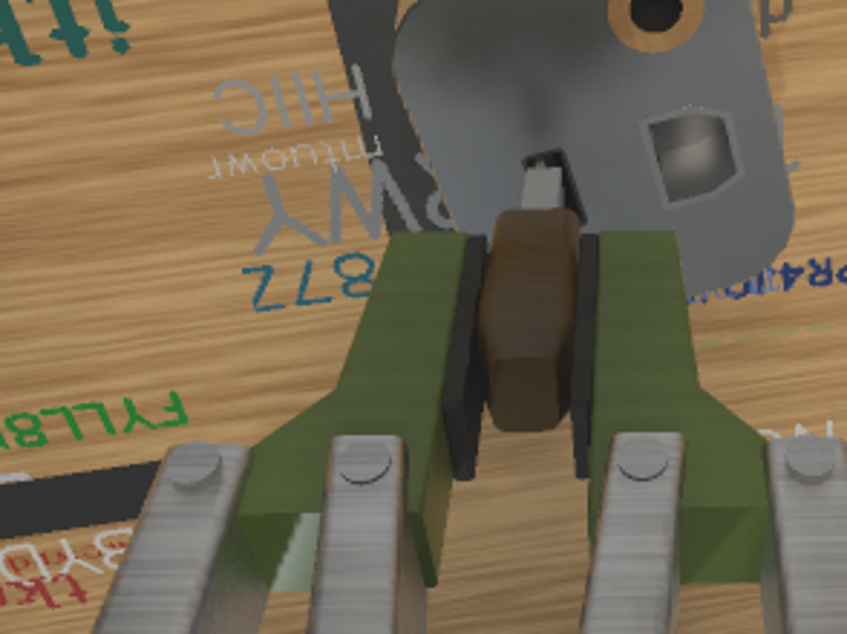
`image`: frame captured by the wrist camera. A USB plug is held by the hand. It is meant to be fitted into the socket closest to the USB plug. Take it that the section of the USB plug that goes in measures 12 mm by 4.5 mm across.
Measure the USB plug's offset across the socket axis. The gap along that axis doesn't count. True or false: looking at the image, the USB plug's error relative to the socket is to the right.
False
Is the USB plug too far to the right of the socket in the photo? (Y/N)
N
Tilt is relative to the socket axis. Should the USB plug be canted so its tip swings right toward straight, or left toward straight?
Left
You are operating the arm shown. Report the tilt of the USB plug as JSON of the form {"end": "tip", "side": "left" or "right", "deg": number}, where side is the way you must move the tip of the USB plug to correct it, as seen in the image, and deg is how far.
{"end": "tip", "side": "left", "deg": 5}
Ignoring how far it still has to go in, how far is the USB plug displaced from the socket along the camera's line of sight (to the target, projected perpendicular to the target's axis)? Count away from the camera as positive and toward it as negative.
-5.4 mm
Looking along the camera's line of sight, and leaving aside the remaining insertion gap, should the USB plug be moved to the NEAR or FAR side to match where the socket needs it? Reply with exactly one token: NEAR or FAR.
FAR
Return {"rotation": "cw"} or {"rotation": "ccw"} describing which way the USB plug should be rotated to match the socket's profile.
{"rotation": "ccw"}
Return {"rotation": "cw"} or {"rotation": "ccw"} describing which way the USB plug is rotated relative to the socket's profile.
{"rotation": "cw"}
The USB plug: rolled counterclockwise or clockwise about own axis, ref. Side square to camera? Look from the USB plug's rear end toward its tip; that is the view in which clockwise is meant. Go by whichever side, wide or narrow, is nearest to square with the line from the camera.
counterclockwise
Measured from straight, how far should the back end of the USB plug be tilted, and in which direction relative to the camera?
5°, away from the camera
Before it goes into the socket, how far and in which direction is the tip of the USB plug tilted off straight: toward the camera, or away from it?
5° away from the camera
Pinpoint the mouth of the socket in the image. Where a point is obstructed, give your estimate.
(555, 192)
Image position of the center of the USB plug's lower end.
(546, 208)
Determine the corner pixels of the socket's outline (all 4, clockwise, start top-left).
(525, 160), (560, 151), (584, 222), (550, 231)
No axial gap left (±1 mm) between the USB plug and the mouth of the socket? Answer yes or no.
no
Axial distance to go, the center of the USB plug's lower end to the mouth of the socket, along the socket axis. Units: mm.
11.9 mm
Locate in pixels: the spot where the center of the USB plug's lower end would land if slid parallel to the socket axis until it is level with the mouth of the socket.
(543, 160)
